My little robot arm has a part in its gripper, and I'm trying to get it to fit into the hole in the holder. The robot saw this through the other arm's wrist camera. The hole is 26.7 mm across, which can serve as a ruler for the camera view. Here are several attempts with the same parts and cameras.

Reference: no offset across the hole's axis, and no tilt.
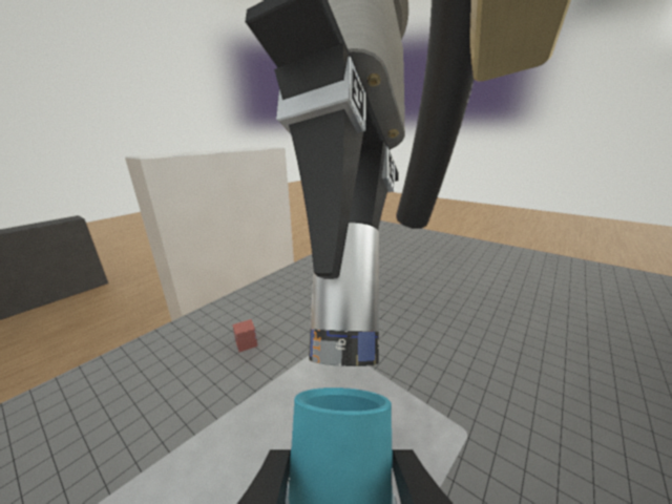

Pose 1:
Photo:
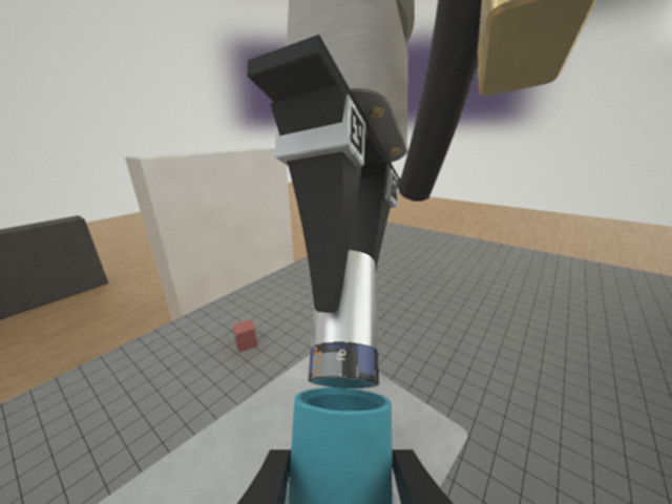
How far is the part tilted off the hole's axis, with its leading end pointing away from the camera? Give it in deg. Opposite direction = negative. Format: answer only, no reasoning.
-19
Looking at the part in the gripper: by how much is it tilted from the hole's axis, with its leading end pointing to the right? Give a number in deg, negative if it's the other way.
0
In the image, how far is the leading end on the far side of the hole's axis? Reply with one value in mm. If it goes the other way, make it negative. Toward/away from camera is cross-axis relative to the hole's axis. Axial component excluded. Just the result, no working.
0
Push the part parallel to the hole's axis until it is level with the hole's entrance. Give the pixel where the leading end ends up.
[342, 398]
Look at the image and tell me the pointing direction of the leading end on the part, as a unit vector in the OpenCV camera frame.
[-0.05, 0.84, -0.54]
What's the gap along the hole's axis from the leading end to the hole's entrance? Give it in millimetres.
5 mm

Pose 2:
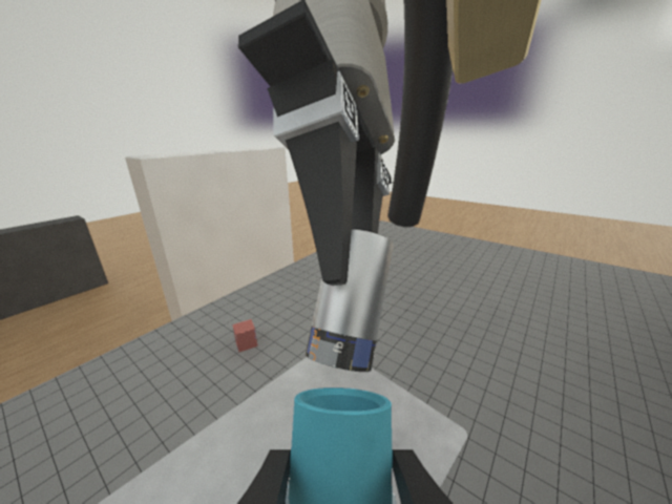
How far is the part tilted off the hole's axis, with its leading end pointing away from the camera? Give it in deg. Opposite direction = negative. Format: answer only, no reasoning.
1
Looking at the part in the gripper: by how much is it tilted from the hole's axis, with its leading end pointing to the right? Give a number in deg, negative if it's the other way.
-10
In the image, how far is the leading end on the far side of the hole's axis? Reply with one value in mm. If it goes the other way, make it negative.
4
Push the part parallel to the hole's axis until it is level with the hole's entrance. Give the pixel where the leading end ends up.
[336, 394]
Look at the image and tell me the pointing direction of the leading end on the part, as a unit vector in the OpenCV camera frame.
[-0.21, 0.96, -0.20]
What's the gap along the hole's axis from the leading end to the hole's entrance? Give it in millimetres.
11 mm

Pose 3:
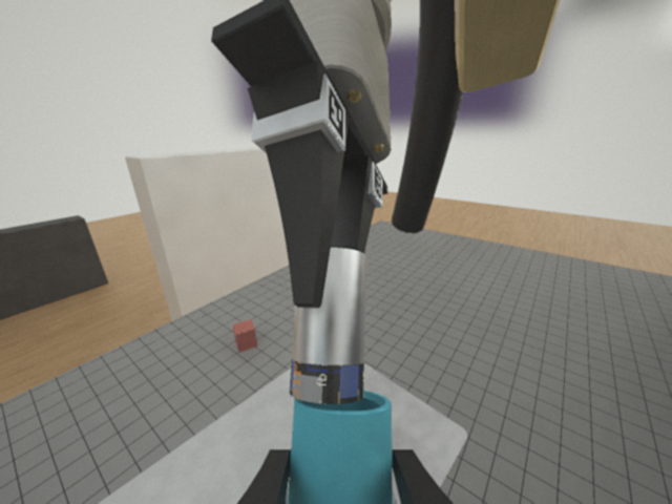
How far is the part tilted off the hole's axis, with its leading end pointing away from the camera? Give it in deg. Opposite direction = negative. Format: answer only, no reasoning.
0
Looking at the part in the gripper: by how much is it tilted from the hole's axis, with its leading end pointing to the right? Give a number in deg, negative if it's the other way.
0
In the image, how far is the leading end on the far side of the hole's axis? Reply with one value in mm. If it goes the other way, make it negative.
-4
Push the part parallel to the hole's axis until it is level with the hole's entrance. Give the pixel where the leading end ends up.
[326, 400]
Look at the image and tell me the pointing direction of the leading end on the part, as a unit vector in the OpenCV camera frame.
[-0.04, 0.97, -0.23]
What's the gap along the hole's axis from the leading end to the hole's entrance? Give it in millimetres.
2 mm

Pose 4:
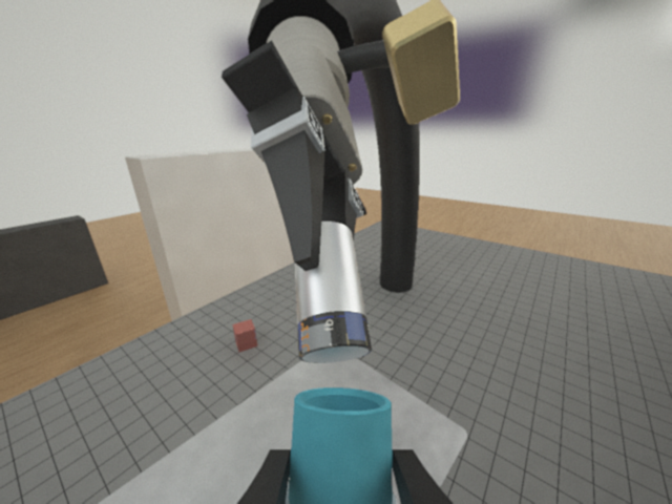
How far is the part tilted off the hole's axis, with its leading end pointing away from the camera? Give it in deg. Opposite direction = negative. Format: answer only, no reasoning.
-18
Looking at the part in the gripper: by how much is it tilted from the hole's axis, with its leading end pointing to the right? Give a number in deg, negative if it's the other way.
9
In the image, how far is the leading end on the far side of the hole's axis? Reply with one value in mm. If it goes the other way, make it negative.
-6
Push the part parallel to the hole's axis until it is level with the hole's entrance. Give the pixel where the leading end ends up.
[334, 402]
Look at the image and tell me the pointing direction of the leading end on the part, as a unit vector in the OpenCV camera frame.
[0.10, 0.84, -0.53]
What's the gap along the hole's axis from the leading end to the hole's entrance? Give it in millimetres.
15 mm

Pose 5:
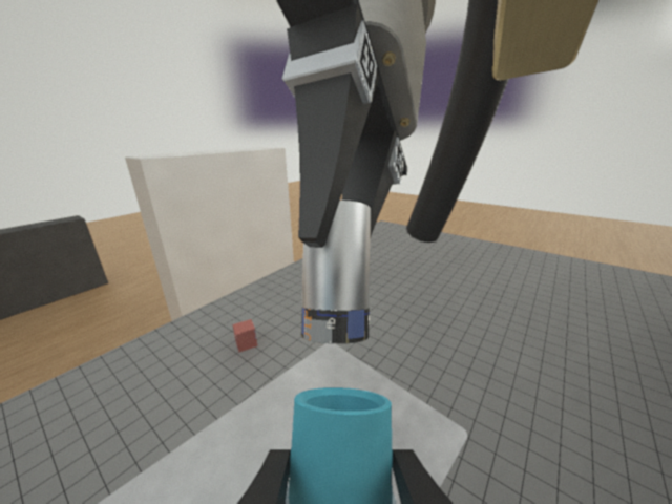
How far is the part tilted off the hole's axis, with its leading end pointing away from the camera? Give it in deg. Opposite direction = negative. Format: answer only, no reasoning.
9
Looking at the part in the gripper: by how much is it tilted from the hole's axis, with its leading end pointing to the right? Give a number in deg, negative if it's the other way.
1
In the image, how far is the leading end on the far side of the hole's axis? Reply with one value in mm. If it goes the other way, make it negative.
1
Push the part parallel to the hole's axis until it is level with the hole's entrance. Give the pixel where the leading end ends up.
[332, 396]
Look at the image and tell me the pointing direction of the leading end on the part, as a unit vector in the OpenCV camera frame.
[-0.02, 1.00, -0.08]
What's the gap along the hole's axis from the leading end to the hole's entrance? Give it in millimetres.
21 mm

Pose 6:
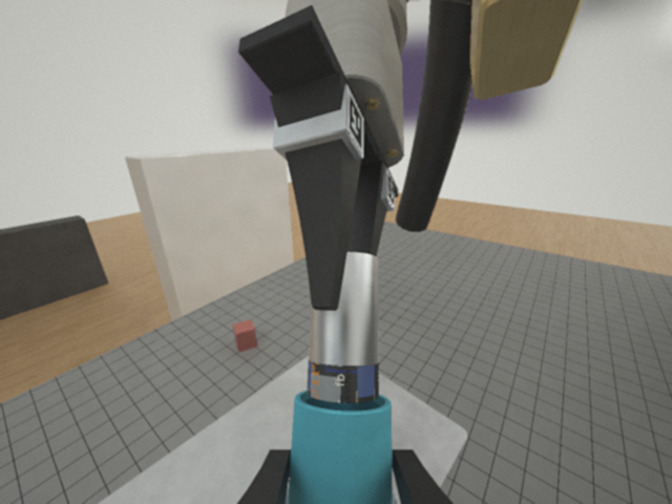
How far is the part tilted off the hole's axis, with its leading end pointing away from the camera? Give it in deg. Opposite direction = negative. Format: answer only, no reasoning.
0
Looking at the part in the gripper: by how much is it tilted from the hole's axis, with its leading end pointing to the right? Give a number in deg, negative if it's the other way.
0
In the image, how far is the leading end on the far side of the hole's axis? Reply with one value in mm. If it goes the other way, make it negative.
0
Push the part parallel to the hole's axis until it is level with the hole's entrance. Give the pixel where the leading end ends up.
[342, 398]
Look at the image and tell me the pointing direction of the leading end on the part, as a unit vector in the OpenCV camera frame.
[-0.03, 0.97, -0.23]
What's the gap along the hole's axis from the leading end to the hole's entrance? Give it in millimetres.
1 mm

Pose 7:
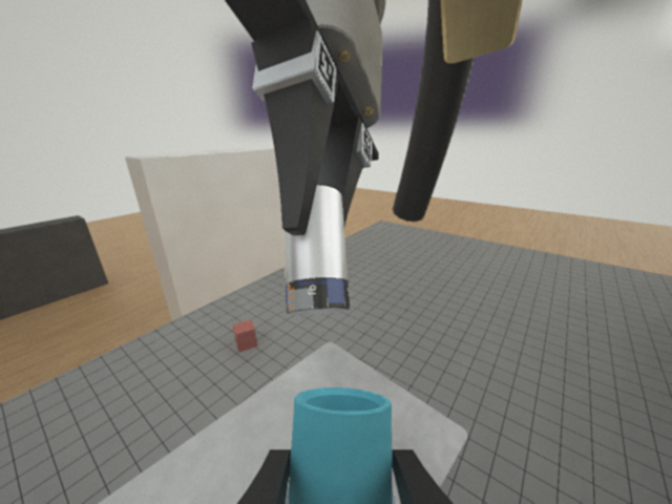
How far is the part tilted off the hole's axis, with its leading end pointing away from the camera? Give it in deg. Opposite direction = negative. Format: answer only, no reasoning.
-3
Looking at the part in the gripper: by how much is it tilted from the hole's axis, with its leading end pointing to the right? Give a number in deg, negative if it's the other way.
6
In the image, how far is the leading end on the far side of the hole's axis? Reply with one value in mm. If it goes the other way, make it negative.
5
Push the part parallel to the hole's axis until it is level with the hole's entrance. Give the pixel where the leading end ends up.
[314, 393]
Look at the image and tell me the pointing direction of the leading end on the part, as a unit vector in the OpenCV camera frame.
[0.06, 0.96, -0.28]
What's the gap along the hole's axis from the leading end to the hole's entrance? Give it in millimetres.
30 mm
